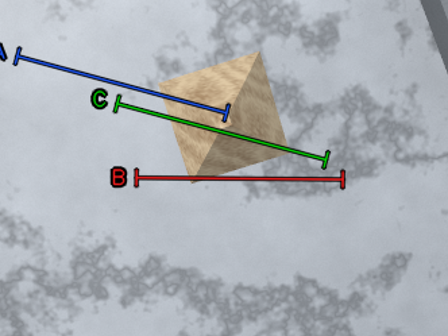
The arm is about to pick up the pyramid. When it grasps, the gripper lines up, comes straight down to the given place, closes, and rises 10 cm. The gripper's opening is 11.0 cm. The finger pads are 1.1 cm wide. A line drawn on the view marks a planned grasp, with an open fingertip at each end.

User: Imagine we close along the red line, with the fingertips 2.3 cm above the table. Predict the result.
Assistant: The fingers miss it, and close on air.
